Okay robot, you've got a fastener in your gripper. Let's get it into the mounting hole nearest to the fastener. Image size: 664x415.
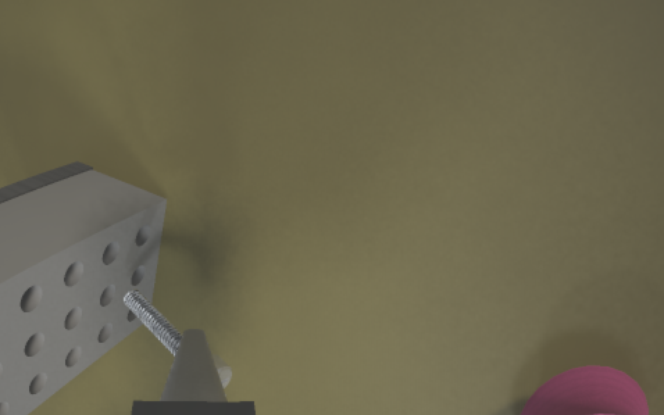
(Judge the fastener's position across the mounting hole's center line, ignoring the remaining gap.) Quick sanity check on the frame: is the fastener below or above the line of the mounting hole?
Above
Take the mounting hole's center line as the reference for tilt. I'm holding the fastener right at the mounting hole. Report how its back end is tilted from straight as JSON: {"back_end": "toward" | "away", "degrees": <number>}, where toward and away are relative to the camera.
{"back_end": "toward", "degrees": 13.4}
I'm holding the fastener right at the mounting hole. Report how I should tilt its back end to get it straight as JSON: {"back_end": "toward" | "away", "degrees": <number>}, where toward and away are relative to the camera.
{"back_end": "away", "degrees": 13.4}
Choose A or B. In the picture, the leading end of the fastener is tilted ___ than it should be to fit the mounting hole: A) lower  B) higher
B
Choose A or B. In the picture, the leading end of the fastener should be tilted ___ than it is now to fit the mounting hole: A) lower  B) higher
A
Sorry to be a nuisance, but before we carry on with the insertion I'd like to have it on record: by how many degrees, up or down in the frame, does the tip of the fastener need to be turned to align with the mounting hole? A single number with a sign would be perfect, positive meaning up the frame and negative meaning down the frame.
-13.5°
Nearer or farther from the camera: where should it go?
nearer
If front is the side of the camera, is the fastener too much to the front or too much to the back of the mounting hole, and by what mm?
Too much to the back, 2 mm.
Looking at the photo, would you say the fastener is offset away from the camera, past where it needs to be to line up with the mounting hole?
Yes
